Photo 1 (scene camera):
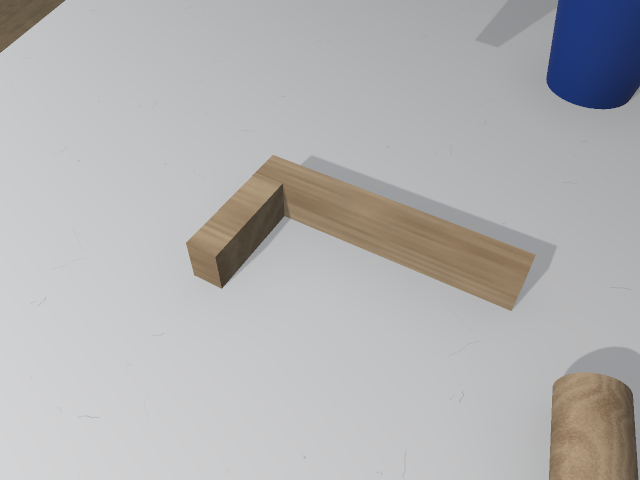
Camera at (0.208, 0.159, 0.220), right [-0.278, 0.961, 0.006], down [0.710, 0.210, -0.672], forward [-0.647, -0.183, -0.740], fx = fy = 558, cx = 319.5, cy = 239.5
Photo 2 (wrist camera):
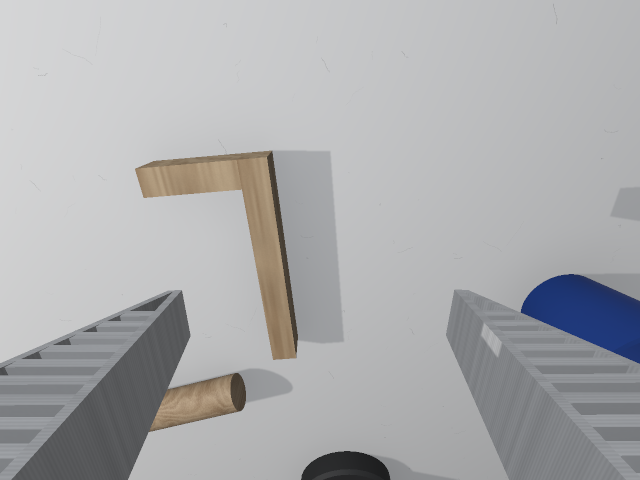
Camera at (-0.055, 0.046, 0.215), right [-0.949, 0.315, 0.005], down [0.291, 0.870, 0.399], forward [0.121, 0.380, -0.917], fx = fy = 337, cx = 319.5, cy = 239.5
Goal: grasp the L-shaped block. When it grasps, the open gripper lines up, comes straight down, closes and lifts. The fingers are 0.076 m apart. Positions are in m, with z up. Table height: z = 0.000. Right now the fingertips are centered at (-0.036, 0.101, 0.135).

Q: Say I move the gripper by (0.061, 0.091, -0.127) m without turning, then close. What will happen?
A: It's held firmly, and lifts cleanly.

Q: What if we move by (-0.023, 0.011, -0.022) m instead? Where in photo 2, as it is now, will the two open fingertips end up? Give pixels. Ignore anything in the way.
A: (283, 283) and (498, 282)

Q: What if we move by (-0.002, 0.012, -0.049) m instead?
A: (243, 266) and (417, 265)
